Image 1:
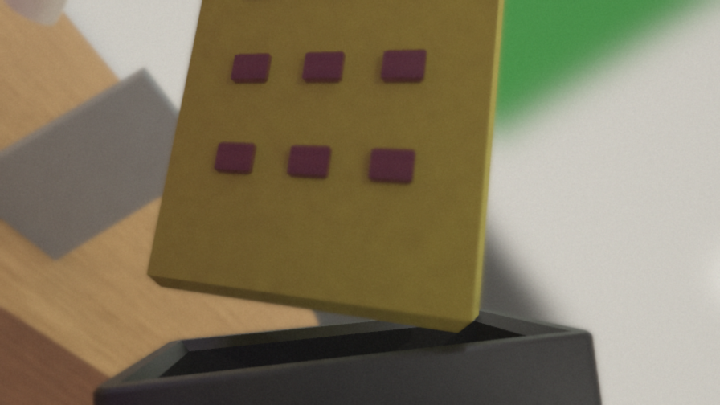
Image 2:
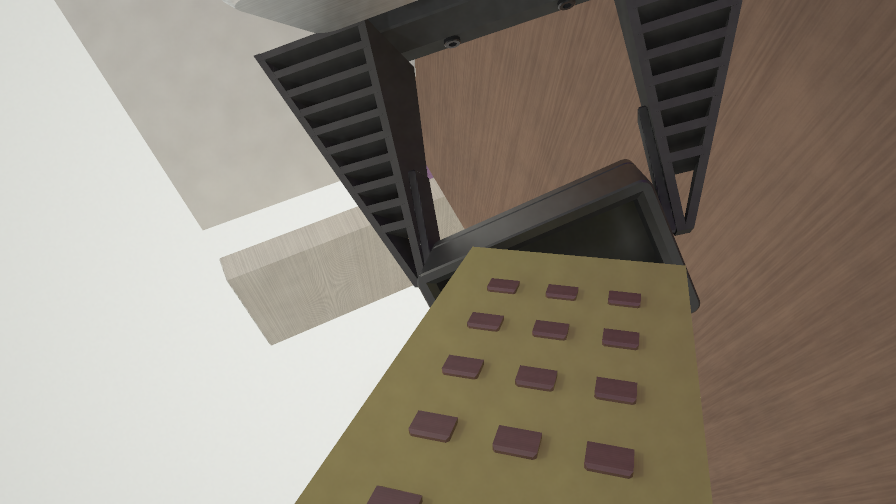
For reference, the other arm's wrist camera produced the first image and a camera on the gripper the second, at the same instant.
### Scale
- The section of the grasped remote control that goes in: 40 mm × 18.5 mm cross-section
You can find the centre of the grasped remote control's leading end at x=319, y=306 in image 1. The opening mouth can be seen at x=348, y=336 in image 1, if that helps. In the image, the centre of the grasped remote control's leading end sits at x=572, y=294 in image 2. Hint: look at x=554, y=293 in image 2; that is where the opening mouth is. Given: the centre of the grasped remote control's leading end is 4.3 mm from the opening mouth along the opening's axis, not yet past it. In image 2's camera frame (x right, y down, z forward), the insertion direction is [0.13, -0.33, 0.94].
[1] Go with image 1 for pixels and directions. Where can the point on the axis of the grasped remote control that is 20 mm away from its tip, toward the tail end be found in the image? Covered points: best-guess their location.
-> x=339, y=159
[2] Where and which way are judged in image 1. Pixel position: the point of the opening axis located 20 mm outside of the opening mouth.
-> x=337, y=187
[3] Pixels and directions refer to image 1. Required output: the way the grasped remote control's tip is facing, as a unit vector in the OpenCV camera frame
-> [-0.12, 0.98, -0.17]
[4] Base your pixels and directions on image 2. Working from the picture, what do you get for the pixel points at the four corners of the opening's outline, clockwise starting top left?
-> x=435, y=286, x=638, y=200, x=680, y=301, x=482, y=374
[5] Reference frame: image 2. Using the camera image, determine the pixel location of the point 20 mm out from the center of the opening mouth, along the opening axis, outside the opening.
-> x=559, y=339
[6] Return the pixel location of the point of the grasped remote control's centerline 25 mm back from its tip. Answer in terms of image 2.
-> x=553, y=367
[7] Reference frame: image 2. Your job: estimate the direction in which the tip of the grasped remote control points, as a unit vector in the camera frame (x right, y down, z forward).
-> [0.30, -0.40, 0.86]
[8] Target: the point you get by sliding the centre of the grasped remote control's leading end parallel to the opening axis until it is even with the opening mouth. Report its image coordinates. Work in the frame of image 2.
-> x=570, y=286
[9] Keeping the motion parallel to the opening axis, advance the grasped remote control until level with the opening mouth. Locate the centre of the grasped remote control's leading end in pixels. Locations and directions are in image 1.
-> x=321, y=339
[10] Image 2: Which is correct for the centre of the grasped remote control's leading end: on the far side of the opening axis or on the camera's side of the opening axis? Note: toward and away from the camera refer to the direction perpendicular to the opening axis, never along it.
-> camera's side
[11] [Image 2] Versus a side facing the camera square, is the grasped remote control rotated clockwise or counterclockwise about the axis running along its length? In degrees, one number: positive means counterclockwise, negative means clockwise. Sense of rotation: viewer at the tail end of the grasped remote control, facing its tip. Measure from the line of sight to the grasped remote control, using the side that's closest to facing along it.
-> 10
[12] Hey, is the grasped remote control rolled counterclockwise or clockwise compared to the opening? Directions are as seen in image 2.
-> clockwise
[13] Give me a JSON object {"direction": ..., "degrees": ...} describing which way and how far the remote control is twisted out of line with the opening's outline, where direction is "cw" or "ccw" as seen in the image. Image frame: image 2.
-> {"direction": "cw", "degrees": 25}
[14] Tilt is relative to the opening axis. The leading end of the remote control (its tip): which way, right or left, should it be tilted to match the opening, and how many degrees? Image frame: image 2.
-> Left, 11°
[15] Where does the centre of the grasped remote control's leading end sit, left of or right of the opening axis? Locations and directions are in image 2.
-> right
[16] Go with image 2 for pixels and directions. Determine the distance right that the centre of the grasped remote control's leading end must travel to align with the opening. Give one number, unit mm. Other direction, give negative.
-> -3.4
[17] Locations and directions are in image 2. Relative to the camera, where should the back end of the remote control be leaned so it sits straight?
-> Toward the camera
